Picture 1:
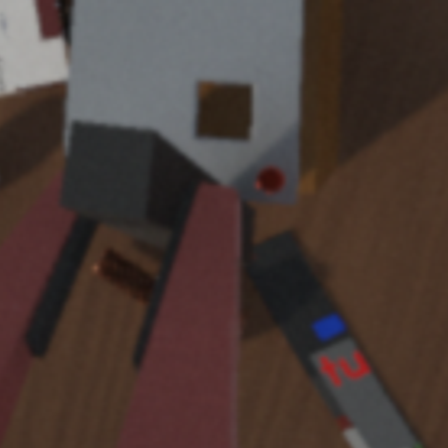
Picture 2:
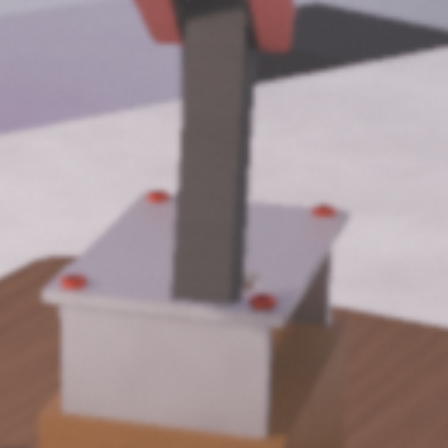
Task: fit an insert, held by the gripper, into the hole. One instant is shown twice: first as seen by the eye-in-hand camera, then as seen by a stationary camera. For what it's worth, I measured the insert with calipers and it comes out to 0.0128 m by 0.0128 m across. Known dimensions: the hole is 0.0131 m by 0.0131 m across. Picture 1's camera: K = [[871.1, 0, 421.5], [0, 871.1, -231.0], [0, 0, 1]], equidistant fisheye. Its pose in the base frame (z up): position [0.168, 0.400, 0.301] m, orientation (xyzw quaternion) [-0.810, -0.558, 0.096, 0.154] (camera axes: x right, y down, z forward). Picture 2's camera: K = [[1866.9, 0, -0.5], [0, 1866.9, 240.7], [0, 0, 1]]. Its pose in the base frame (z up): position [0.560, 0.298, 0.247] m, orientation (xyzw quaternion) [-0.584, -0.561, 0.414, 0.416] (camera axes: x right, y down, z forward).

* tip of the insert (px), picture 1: (225, 234)
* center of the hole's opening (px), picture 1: (223, 111)
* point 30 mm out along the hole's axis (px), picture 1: (191, 114)
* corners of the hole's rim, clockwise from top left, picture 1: (196, 80), (253, 84), (251, 142), (194, 137)
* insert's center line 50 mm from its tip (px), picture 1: (159, 199)
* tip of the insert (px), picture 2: (207, 301)
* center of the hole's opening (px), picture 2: (228, 278)
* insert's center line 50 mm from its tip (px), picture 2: (220, 67)
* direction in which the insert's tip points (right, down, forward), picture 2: [-0.05, 1.00, 0.04]
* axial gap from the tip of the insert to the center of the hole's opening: 4 mm
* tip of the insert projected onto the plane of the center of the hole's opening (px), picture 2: (206, 320)
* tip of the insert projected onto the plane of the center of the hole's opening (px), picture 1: (229, 231)
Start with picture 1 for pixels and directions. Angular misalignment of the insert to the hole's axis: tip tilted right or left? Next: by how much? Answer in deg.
right, 1°
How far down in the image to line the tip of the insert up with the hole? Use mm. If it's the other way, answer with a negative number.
-28
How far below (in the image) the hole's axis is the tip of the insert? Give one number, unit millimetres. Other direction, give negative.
+28
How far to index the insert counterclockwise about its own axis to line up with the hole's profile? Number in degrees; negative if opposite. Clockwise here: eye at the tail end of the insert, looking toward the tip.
0
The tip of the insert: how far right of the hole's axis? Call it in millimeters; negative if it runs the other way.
+2
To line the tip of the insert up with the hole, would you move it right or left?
left
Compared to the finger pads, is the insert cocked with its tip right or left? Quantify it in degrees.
right, 1°
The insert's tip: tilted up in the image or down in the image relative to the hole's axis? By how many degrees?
down, 16°
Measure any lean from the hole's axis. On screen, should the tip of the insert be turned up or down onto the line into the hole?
up
